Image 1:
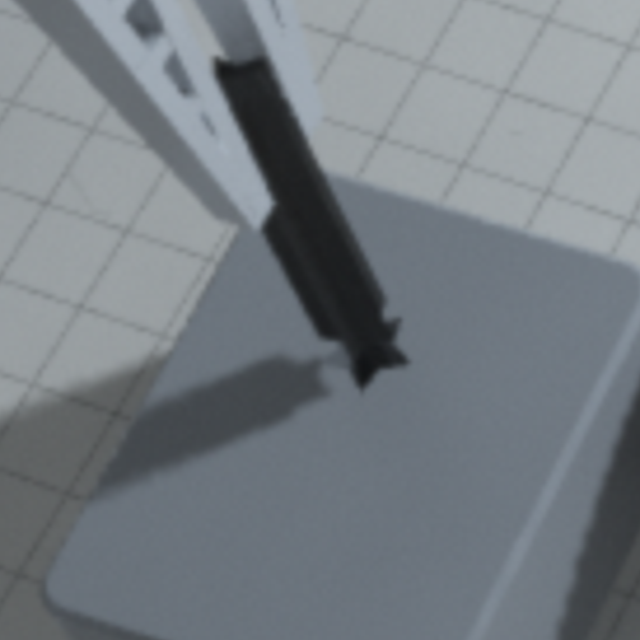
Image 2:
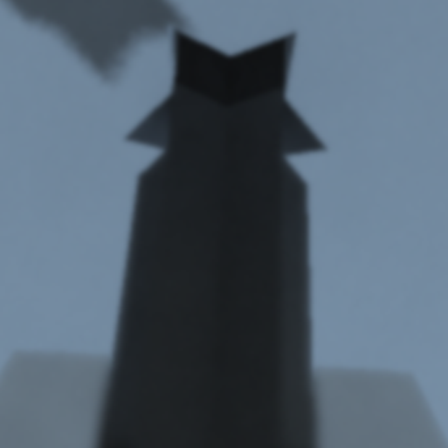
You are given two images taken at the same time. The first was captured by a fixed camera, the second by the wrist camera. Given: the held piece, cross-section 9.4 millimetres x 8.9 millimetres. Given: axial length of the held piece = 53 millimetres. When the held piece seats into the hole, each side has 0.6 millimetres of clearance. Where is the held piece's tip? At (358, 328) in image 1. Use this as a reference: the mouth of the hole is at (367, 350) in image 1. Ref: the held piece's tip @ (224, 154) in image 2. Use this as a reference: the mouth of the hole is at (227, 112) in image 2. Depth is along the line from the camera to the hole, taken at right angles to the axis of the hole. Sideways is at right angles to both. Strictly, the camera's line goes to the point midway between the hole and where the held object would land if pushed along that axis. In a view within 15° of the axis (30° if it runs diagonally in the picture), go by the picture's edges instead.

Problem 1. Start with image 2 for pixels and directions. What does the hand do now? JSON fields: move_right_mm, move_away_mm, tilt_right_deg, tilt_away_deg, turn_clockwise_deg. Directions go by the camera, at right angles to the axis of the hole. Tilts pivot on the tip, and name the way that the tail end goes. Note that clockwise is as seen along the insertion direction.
{"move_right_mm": 0.0, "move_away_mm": -0.5, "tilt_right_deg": 0, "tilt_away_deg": 0, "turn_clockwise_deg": 0}
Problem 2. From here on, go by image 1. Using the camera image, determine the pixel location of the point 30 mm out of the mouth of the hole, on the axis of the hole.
(300, 223)
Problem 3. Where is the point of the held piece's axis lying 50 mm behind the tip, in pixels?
(241, 101)
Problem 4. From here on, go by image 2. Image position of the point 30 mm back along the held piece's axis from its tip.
(211, 374)
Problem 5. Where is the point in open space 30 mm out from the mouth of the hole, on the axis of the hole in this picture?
(212, 315)
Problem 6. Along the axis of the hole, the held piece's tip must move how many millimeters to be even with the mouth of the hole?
6 mm
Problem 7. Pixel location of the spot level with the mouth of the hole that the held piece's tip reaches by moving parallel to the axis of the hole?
(226, 120)
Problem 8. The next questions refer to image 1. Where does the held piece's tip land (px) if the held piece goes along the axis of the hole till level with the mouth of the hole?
(371, 351)
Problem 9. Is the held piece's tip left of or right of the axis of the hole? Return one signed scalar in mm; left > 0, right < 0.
0
